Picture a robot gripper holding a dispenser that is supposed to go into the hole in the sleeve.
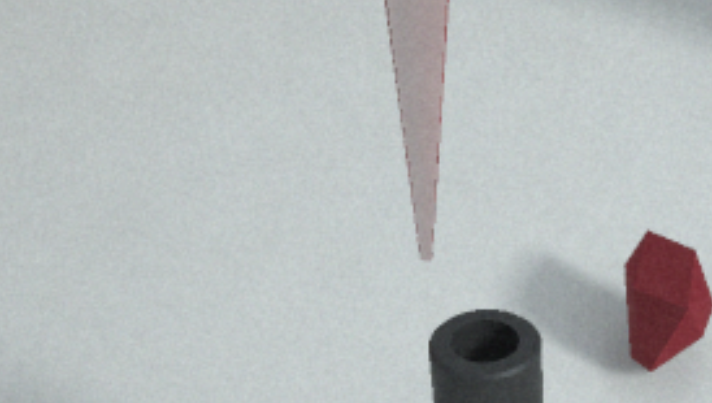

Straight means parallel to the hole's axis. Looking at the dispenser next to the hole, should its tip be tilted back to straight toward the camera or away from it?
Its tip should be tilted back toward the camera.
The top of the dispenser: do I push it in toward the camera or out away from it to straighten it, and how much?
Out away from the camera, 20 degrees
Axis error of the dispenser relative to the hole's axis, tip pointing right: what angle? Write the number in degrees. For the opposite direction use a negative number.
-2
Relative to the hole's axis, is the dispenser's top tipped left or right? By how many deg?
right, 2°
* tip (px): [426, 256]
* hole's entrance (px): [484, 340]
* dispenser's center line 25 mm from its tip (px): [419, 72]
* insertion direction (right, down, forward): [0.00, 0.76, 0.65]
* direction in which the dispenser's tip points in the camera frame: [-0.09, 0.50, 0.86]
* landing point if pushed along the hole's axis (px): [434, 343]
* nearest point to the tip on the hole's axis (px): [479, 254]
